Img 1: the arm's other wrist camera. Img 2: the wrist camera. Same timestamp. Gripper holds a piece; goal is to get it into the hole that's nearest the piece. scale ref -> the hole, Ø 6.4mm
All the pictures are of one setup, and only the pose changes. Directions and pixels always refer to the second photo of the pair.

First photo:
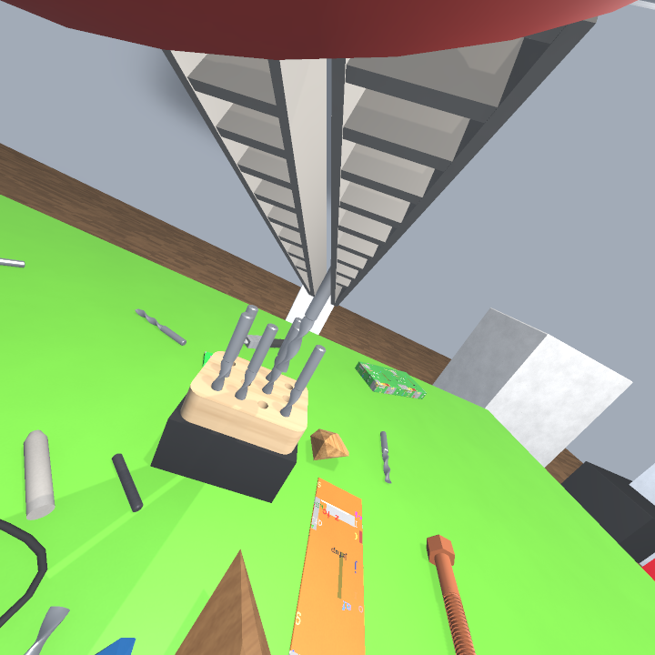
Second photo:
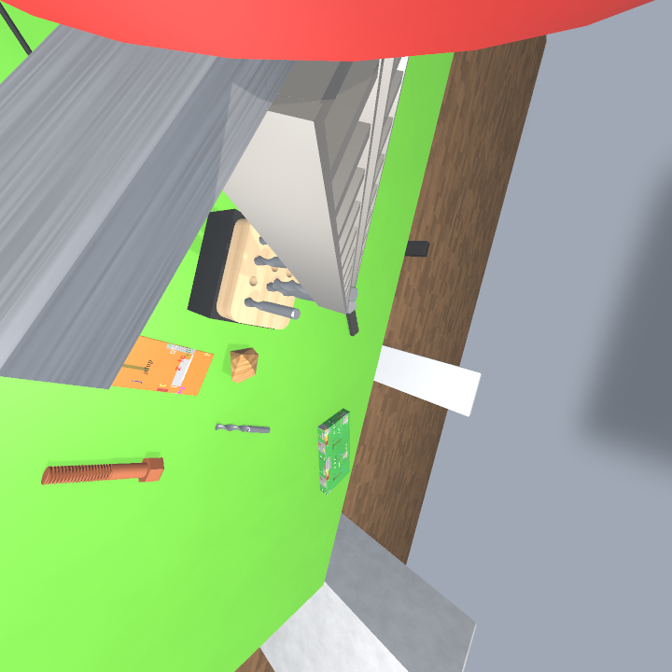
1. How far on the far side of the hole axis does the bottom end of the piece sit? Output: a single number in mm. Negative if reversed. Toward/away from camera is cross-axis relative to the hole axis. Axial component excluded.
-4.0

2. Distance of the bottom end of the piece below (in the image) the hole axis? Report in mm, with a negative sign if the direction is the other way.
-1.0

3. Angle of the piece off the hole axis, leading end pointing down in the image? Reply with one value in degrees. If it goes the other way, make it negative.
1

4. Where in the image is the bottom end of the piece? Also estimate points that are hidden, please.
(275, 283)

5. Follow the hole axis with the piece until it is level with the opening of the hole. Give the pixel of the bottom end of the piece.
(248, 278)

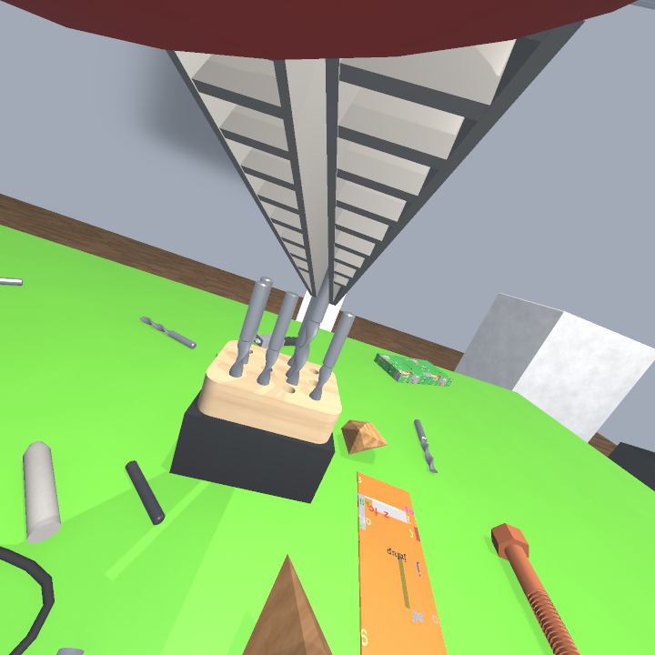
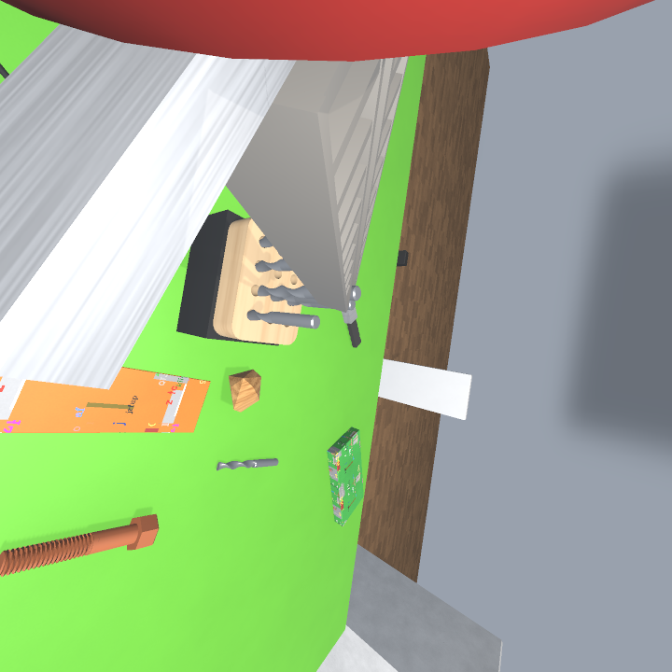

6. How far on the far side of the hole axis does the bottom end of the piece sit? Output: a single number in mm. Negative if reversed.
0.0

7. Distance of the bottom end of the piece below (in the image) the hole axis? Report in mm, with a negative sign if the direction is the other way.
0.0

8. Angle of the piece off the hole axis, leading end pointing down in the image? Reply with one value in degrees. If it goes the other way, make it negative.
0

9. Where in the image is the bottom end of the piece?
(260, 290)

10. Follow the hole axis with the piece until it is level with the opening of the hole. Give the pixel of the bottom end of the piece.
(255, 290)

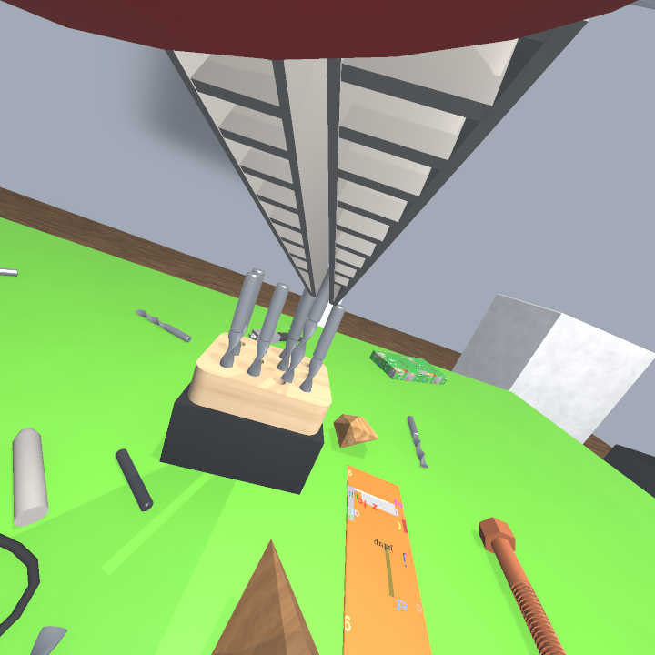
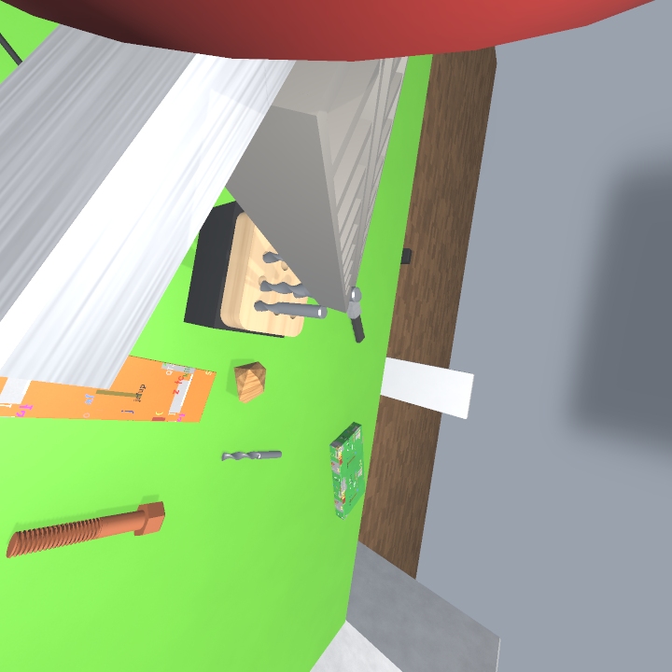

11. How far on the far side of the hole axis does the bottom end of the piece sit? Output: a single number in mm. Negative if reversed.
-2.0

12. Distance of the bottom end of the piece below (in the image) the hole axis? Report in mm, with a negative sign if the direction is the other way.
2.3

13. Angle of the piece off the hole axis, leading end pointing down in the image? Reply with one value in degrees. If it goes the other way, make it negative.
-2

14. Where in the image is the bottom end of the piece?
(262, 285)

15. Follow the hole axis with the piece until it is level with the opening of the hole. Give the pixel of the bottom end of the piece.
(260, 285)

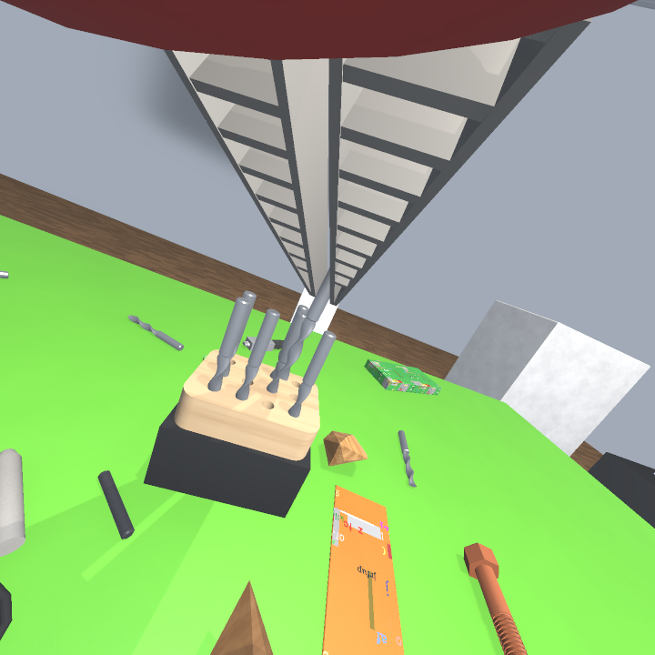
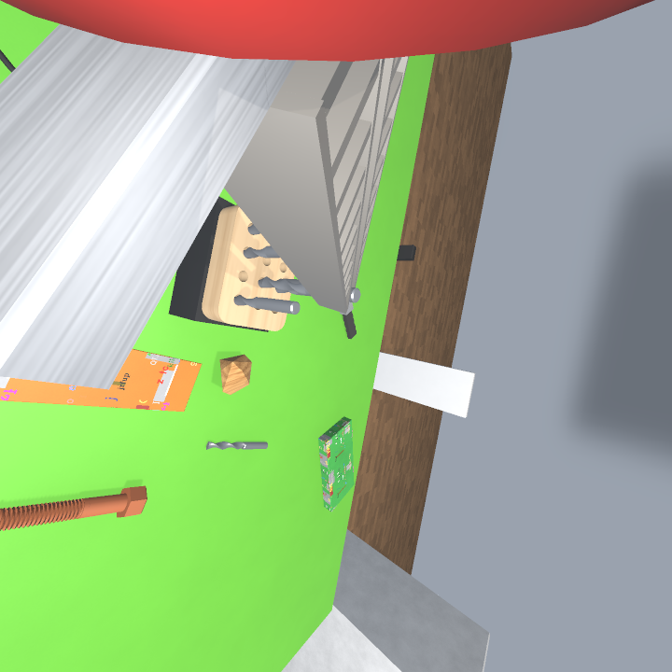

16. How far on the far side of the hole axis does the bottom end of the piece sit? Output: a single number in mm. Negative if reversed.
3.8

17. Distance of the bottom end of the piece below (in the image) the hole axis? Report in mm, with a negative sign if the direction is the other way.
2.4

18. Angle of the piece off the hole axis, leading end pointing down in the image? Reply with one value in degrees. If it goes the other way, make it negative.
-3

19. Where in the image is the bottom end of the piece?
(264, 281)

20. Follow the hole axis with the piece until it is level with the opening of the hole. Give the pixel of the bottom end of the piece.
(249, 280)

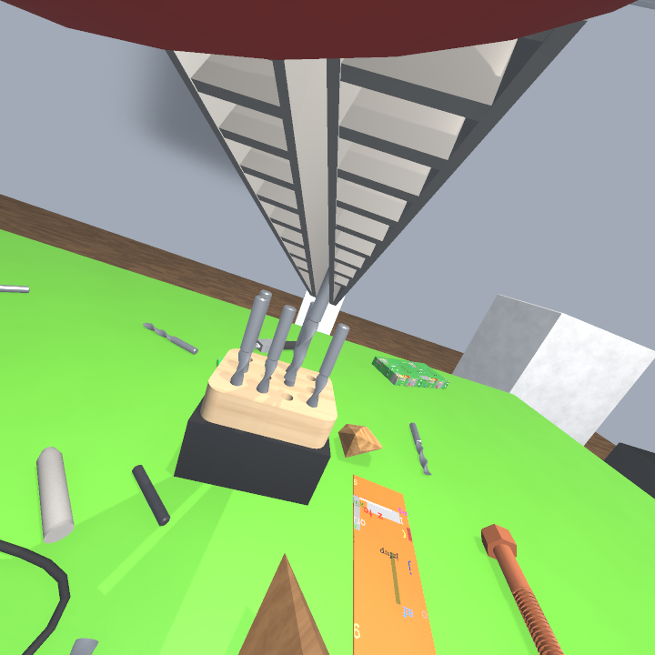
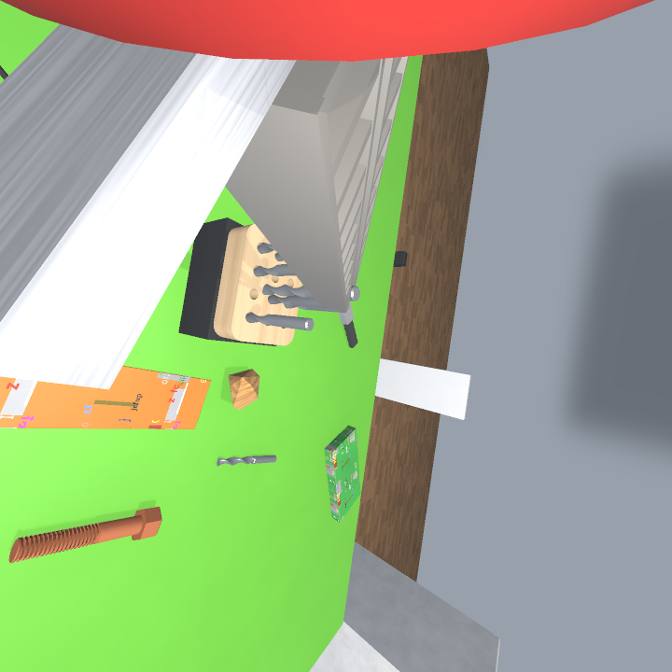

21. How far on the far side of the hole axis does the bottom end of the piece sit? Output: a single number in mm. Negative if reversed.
-1.2

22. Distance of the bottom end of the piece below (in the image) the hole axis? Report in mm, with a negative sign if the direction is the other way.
-2.9

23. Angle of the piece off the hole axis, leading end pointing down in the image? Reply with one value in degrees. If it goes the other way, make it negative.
-1

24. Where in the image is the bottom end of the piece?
(264, 289)

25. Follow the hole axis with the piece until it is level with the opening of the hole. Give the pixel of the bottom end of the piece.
(252, 289)

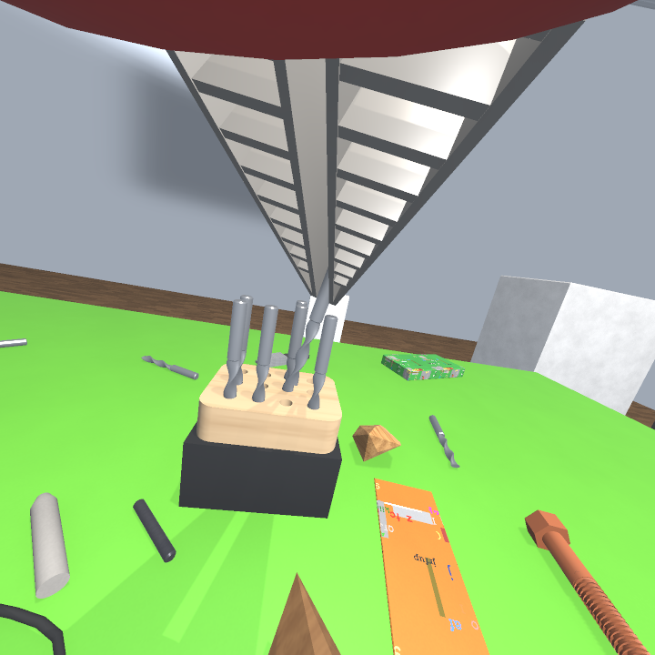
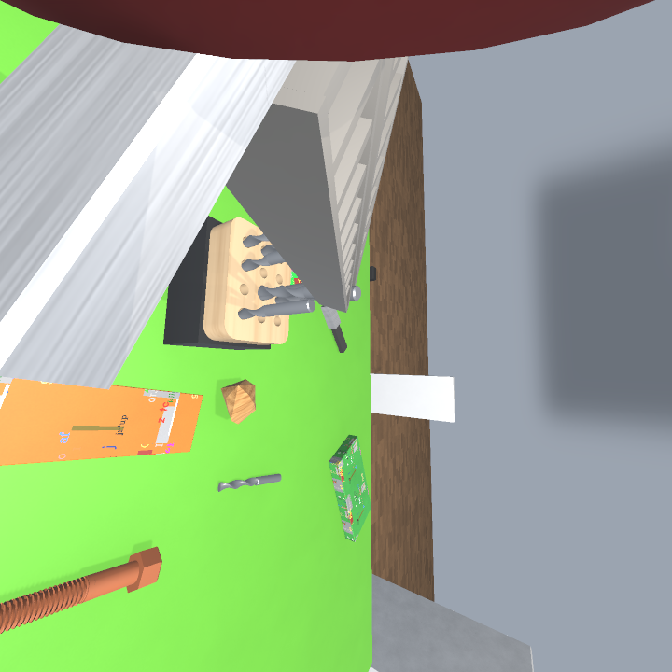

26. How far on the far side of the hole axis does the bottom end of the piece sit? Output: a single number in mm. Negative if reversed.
2.3

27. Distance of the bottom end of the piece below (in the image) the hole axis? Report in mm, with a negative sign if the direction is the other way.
2.1

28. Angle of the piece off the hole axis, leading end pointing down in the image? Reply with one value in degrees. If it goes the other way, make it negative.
-7

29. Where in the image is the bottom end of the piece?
(260, 290)

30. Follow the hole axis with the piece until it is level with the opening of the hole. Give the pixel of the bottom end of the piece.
(248, 292)
